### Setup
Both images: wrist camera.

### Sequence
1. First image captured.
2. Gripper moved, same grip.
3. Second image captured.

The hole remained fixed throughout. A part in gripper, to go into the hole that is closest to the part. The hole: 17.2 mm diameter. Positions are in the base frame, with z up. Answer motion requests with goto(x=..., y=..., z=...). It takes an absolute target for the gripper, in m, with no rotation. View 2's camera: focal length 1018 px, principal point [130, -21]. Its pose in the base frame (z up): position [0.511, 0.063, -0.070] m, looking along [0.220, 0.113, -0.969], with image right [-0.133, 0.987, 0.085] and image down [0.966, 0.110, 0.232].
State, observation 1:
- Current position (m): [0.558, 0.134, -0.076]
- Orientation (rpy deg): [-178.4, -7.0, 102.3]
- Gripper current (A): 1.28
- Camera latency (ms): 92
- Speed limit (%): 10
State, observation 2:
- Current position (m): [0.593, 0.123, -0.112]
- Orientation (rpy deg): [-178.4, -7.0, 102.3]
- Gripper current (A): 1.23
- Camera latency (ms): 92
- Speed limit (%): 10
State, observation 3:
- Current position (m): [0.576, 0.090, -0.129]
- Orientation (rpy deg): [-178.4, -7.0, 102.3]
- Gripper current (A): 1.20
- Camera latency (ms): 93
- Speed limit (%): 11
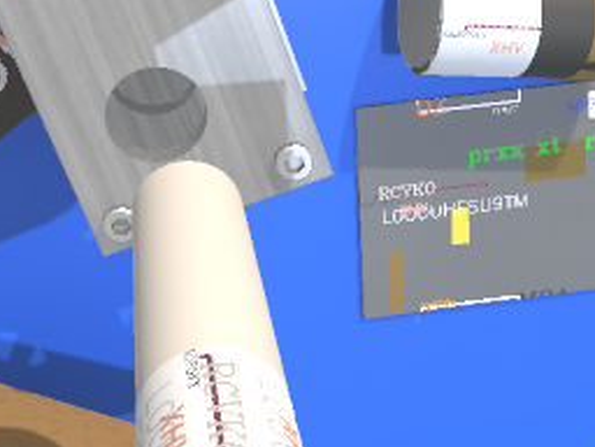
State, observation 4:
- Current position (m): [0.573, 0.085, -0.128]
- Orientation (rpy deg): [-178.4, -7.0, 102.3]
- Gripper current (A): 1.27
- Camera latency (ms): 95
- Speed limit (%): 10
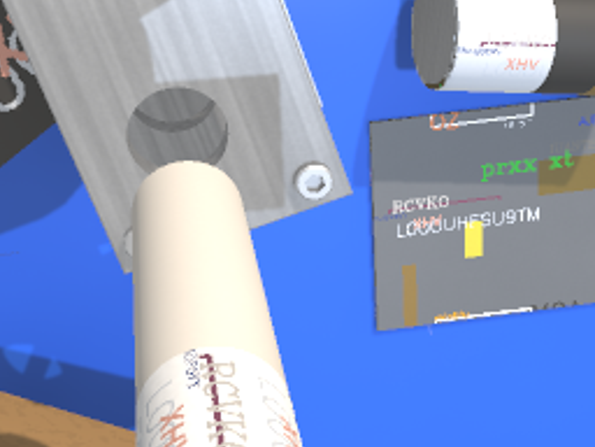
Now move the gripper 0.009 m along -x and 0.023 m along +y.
goto(x=0.564, y=0.108, z=-0.128)
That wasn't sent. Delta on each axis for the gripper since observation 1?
[0.015, -0.049, -0.052]
